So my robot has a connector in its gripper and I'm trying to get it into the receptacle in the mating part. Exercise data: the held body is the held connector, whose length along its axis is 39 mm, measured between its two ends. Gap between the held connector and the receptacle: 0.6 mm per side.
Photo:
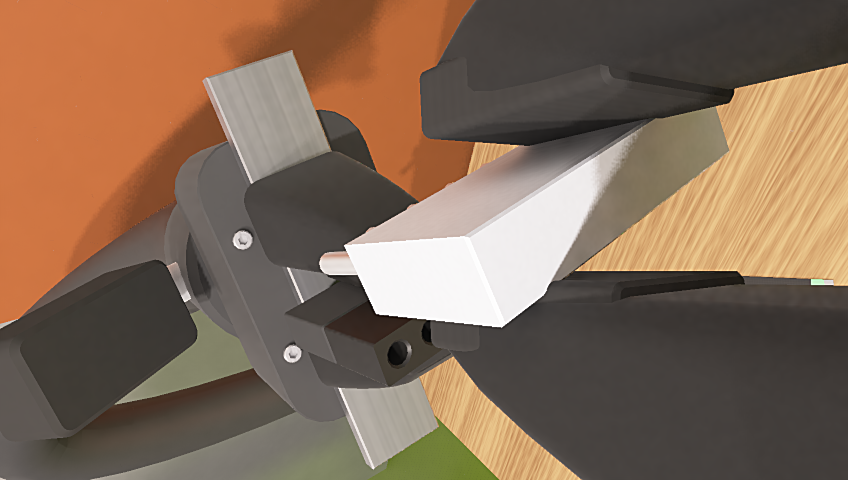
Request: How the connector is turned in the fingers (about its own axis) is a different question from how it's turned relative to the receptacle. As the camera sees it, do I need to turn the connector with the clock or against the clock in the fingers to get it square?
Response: with

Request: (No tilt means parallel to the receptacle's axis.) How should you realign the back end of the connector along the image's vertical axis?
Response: Tilt it down

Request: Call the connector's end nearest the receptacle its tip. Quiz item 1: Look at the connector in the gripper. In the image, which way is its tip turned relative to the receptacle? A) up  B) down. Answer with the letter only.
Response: B

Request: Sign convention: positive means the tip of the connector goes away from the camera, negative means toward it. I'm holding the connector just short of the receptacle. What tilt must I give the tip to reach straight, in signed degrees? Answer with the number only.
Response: -5

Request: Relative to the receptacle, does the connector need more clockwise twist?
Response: Yes.

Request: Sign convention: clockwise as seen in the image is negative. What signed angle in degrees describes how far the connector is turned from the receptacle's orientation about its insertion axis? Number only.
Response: 2

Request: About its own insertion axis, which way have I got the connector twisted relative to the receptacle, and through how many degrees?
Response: Counterclockwise, through 2 degrees.

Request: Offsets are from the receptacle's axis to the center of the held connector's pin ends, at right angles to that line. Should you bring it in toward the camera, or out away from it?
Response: Out away from it

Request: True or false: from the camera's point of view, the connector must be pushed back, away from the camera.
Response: True

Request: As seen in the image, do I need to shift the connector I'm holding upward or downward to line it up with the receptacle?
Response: downward
